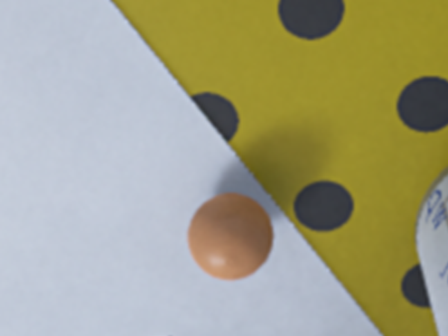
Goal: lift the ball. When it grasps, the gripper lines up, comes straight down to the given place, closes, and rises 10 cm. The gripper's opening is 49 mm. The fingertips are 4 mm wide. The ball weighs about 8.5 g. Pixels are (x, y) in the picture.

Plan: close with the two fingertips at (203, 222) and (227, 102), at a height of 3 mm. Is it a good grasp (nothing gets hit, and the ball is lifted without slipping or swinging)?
No.
